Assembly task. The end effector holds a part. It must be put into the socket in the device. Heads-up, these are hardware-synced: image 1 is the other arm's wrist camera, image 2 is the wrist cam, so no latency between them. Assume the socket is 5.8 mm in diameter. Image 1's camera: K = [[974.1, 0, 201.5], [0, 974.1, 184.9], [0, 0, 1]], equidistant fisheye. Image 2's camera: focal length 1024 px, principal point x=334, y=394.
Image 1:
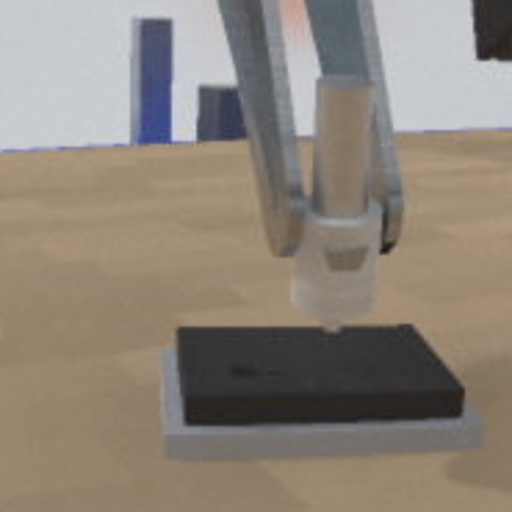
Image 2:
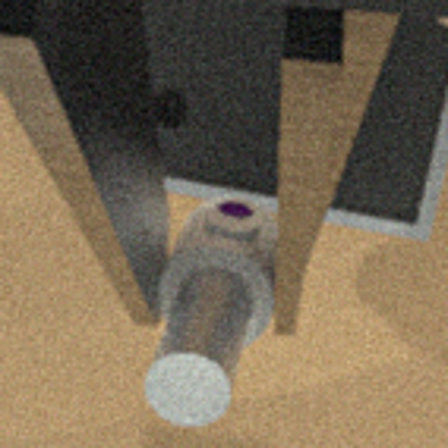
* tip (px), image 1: x=331, y=327
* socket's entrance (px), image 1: x=245, y=371
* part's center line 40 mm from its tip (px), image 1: x=344, y=103
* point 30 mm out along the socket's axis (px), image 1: x=250, y=215
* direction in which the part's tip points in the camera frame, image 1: [0.00, 0.93, 0.37]
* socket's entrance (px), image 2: x=169, y=109
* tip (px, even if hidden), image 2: x=237, y=230
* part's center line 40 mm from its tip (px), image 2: x=193, y=373
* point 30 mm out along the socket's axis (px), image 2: x=139, y=136
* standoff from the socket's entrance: 13.2 mm
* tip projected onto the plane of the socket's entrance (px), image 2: x=242, y=211
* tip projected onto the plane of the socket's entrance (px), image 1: x=326, y=398
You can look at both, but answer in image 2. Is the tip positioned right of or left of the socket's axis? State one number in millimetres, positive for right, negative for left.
10.3
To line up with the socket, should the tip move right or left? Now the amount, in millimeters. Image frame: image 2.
left, 10.3 mm
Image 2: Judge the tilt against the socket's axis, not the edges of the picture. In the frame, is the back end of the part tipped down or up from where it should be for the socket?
down
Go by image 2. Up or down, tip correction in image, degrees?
Down 10°
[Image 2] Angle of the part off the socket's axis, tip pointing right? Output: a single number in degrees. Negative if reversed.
4
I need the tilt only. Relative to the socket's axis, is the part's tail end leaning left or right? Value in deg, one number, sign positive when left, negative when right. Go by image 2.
4
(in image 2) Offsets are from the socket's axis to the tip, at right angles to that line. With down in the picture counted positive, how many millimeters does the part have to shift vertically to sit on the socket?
-15.5 mm
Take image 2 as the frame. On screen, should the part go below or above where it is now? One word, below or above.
above
